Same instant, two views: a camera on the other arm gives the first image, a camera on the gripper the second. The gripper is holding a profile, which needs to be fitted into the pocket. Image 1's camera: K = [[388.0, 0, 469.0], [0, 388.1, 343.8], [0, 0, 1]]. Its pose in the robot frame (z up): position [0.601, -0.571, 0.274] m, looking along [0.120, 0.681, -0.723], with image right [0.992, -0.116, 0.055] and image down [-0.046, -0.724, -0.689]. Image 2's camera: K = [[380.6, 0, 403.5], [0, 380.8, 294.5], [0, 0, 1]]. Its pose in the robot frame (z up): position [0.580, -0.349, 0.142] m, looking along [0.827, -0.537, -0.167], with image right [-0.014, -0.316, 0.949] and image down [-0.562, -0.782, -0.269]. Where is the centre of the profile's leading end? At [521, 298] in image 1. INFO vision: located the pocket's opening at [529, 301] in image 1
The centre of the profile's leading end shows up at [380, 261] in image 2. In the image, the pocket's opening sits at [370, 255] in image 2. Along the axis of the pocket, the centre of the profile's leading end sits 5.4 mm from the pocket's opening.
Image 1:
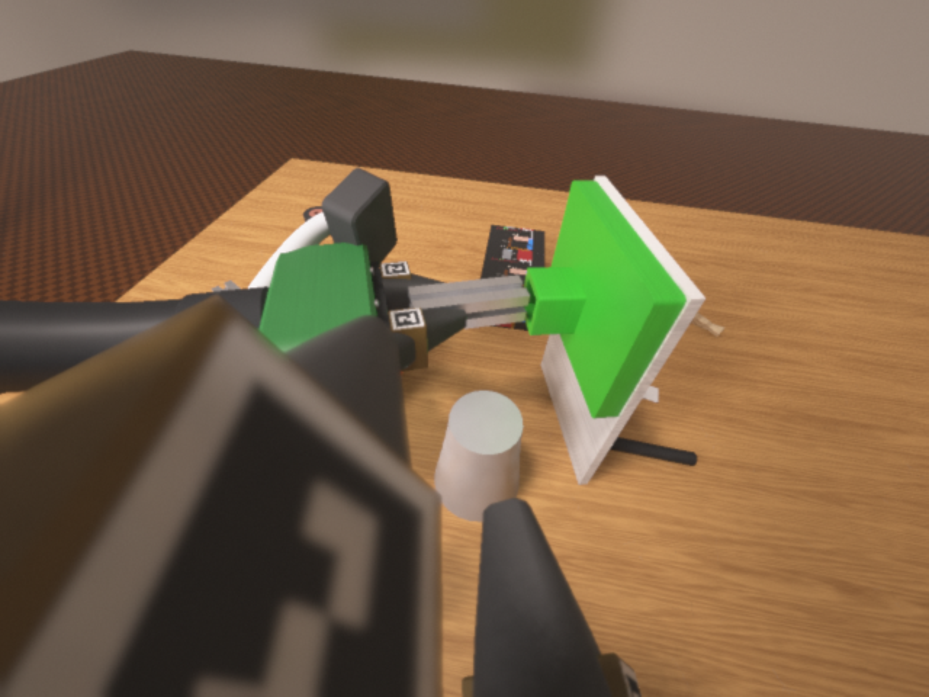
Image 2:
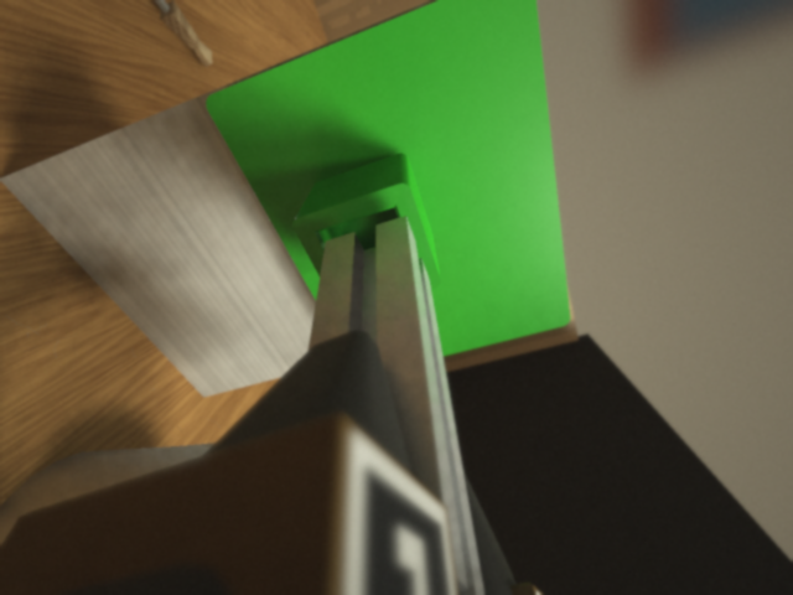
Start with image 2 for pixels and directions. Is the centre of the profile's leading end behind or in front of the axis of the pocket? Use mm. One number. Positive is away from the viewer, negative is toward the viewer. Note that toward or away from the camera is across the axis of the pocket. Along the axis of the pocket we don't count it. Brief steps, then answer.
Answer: Image 2: tip at [380, 261], pocket at [370, 255]
Image 1: tip at [521, 298], pocket at [529, 301]
Let g be the gap along the axis, d the offset away from image 2's camera, and s the offset to the right in image 2
s ≈ 2.6 mm
In image 2 it looks 1.1 mm out along the axis: 0.48 g + 0.88 d - 0.02 s = 1.1
In image 1 it looks 4.7 mm out along the axis: 0.96 g - 0.11 d - 0.25 s = 4.7
Solving: g = 5.4 mm, d = -1.6 mm
So: -1.6
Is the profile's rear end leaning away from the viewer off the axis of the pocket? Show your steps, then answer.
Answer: Tip at [380, 261]
30 mm back along its center line: [382, 355]
If it were straight, that would be at [374, 340]
The difference has a component of 14.4 px away from the viewer
At about 4.0 px/mm, that's 14.4 / 4.0 = 3.6 mm
Its rear end leans asin(3.6 / 30) = 7° that way, so its tip points toward the viewer
So: Yes
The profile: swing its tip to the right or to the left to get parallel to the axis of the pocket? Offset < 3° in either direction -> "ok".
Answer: Right
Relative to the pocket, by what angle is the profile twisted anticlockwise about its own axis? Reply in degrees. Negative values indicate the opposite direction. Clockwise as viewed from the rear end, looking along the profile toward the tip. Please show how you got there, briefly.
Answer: Across its tip, its midline runs from [343, 272] to [418, 249]
Matched to the pocket, that would run from [343, 272] to [418, 249]
So it's rolled about 0°
So: 0
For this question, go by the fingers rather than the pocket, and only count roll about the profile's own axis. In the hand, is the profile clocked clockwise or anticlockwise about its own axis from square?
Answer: Clockwise
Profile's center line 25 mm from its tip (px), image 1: [482, 302]
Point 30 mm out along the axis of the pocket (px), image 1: [481, 303]
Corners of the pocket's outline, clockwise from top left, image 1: [528, 278], [535, 299], [530, 325], [523, 303]
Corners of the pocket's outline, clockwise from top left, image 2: [318, 233], [394, 208], [418, 276], [349, 296]
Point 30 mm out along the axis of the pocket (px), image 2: [361, 327]
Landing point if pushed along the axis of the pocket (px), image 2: [381, 251]
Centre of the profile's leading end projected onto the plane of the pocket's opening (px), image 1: [529, 297]
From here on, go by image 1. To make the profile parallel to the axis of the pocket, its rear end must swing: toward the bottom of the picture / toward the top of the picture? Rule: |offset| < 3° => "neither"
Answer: Up
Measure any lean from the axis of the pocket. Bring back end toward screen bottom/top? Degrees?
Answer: Toward screen top, 5°
